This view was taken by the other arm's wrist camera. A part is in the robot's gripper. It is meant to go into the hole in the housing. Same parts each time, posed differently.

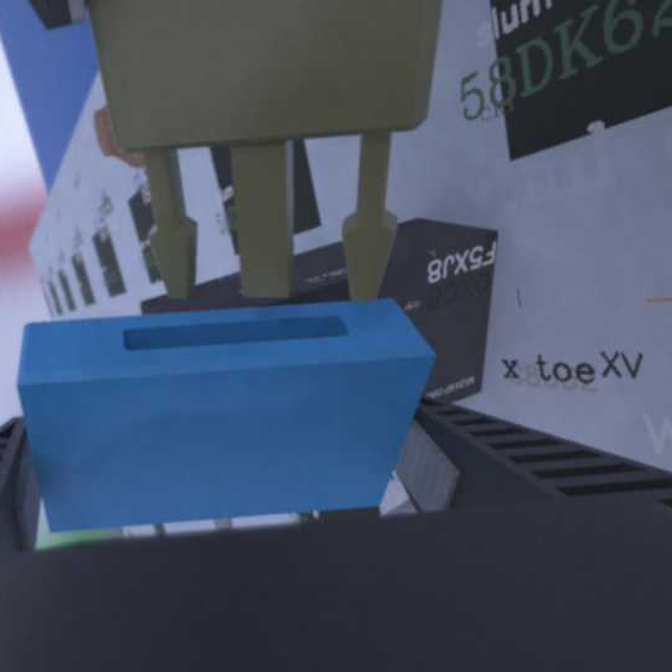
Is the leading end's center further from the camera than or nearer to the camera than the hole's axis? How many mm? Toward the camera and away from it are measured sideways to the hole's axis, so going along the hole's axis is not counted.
further, 3.1 mm
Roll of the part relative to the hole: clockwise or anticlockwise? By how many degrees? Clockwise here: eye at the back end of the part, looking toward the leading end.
clockwise, 23.4°
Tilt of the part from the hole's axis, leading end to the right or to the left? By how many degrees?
right, 8.6°
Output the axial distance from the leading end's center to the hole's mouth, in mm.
6.3 mm

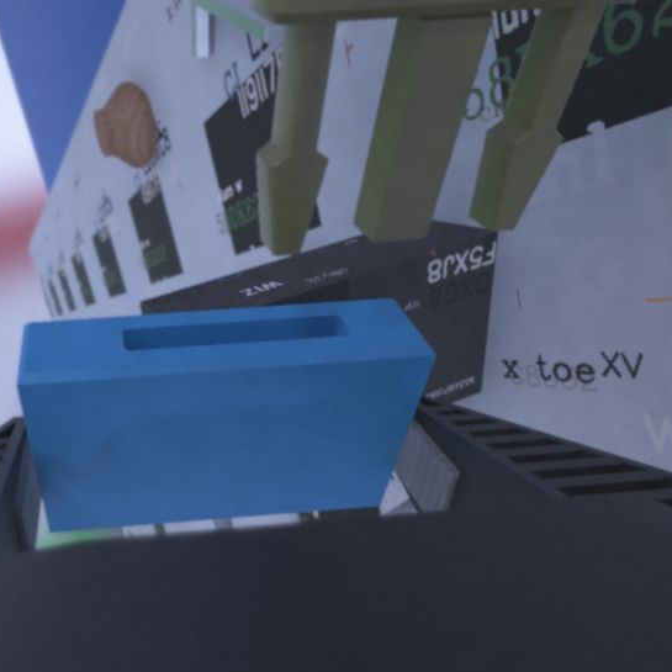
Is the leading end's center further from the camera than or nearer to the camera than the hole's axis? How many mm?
nearer, 4.8 mm
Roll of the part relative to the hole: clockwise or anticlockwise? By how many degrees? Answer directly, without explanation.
anticlockwise, 6.0°
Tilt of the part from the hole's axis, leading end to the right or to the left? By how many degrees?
0.0°
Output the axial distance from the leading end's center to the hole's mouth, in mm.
20.5 mm

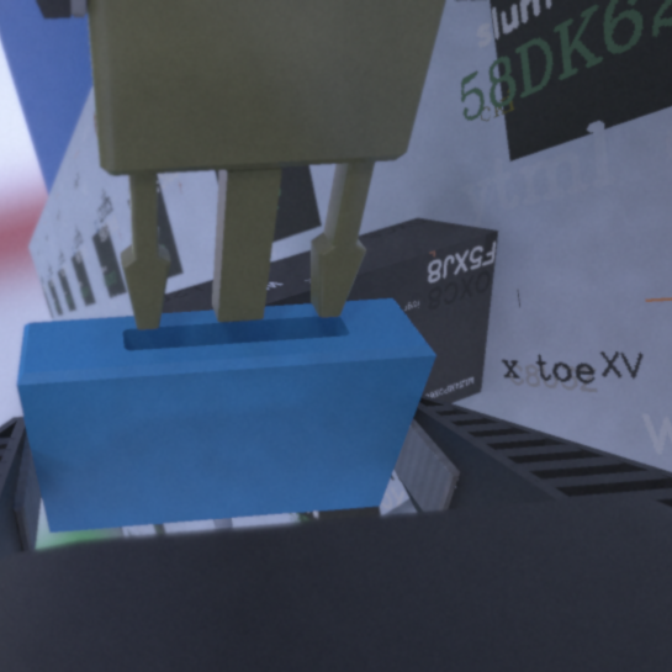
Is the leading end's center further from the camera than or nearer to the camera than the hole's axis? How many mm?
0.0 mm
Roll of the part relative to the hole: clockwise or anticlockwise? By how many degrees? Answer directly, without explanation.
0.0°
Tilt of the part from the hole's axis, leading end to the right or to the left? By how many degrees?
0.0°
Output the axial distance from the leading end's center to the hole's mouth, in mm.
3.5 mm

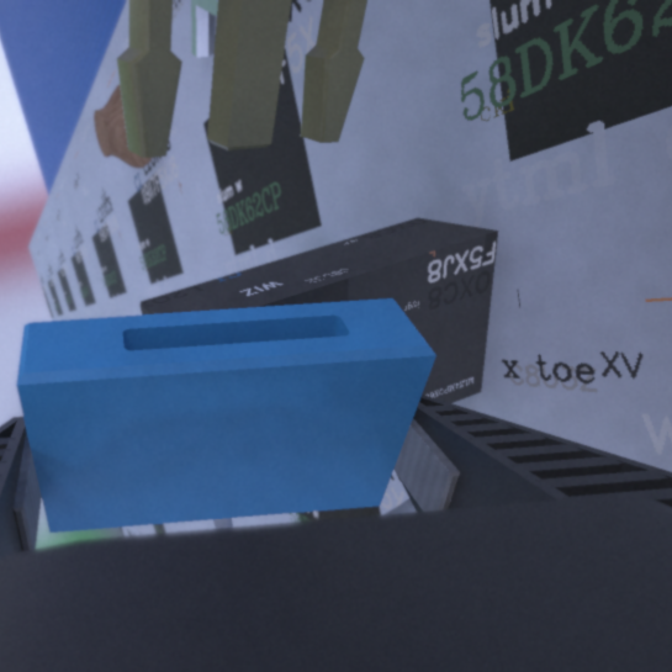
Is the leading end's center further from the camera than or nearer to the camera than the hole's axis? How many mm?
further, 7.7 mm
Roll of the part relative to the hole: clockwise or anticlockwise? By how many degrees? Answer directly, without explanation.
anticlockwise, 20.4°
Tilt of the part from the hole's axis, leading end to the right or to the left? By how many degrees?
left, 2.2°
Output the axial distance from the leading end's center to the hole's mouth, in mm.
26.2 mm

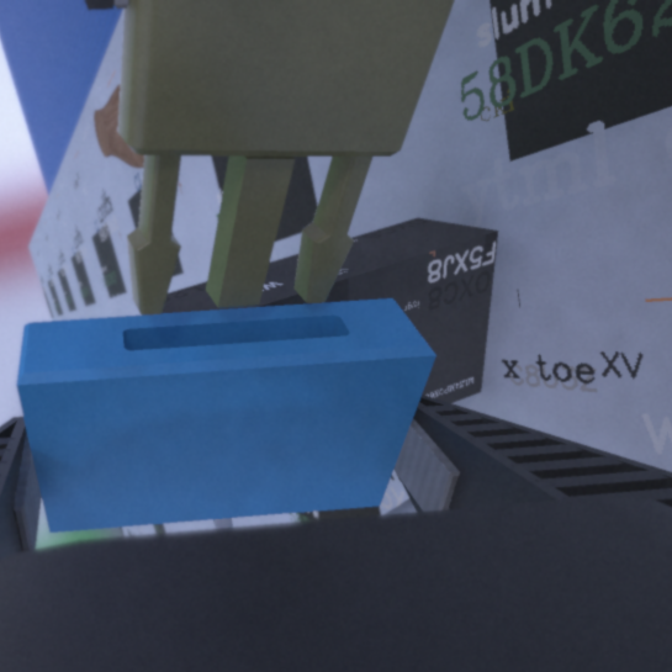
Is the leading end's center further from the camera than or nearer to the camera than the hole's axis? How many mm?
further, 3.4 mm
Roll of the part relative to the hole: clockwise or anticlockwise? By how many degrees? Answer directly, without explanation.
anticlockwise, 11.4°
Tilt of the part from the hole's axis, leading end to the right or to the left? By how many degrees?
left, 6.7°
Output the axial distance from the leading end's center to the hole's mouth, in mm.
3.9 mm

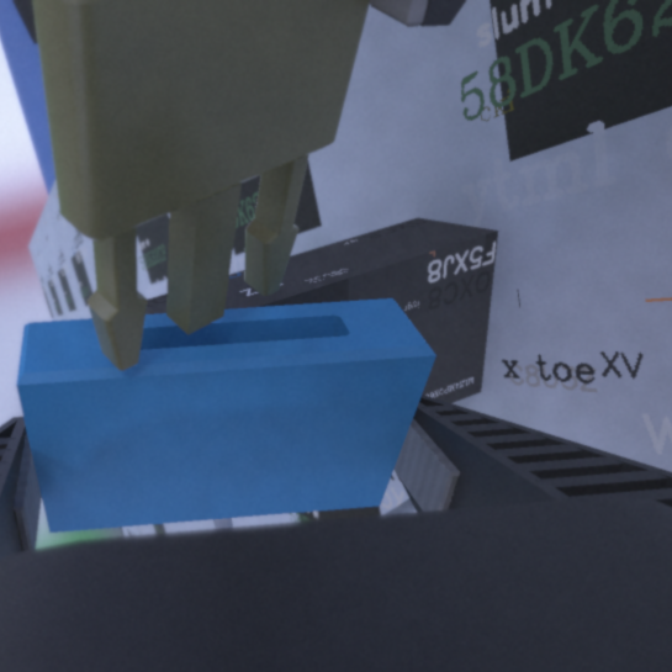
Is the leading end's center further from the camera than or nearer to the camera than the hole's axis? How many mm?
nearer, 1.3 mm
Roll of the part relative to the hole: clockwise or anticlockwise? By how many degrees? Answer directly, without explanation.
anticlockwise, 31.2°
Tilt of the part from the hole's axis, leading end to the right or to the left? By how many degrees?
left, 2.7°
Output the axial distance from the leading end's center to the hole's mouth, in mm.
3.2 mm

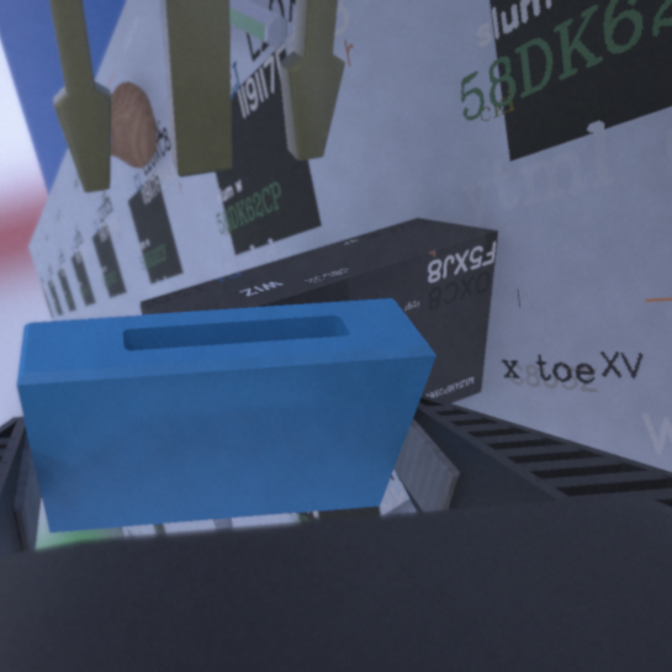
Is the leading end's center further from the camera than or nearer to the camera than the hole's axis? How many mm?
further, 0.6 mm
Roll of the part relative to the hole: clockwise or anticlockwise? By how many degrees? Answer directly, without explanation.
anticlockwise, 1.6°
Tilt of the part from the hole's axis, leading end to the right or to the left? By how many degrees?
right, 4.6°
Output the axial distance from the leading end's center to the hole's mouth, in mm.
25.4 mm

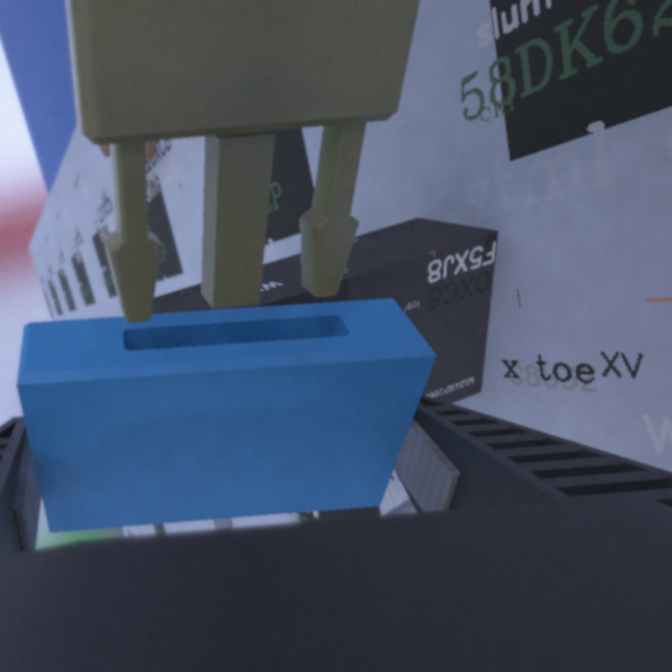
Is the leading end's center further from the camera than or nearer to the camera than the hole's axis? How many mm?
nearer, 4.2 mm
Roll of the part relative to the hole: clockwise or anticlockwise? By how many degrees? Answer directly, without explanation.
anticlockwise, 8.9°
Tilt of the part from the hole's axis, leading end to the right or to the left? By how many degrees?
right, 1.1°
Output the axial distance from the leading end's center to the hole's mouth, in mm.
8.1 mm
